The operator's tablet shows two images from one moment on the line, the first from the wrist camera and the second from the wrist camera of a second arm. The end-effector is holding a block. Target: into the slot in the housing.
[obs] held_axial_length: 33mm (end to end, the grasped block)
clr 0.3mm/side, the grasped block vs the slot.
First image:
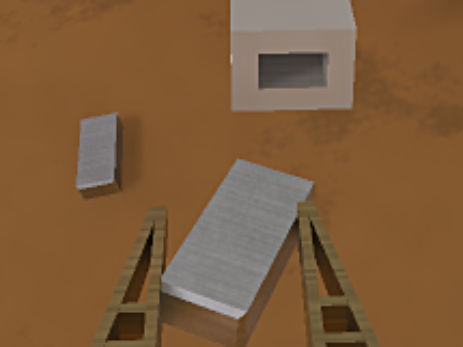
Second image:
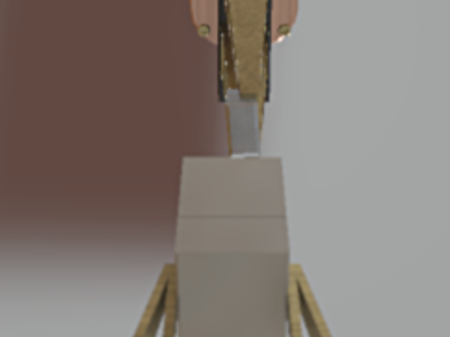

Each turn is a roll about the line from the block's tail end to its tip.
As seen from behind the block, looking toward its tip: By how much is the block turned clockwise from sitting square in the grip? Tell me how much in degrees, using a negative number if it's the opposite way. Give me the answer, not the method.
4
